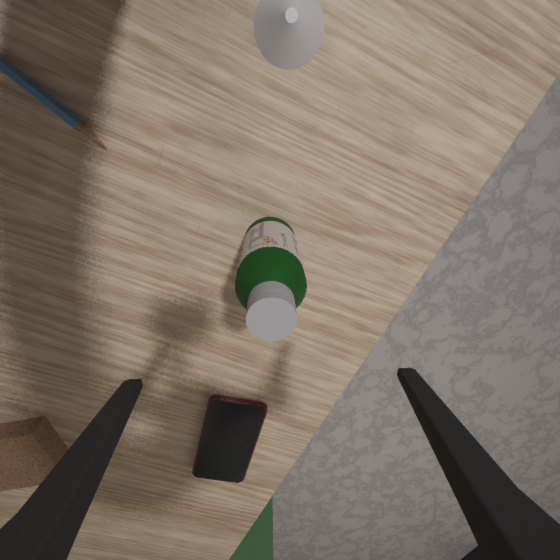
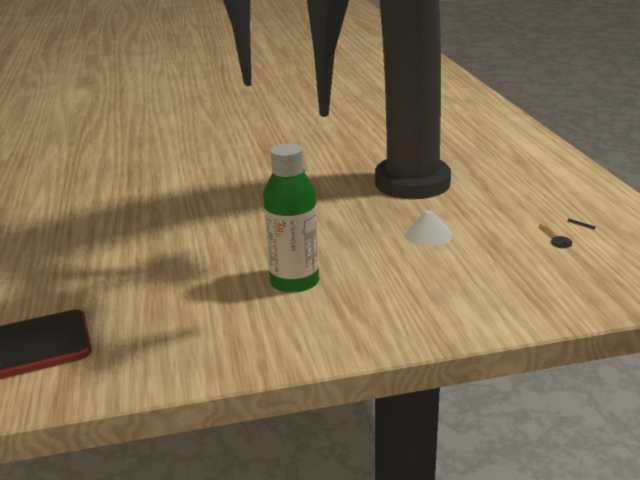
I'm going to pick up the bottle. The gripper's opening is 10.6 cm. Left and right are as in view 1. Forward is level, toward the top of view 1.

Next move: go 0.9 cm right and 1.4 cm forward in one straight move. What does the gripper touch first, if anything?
Nothing
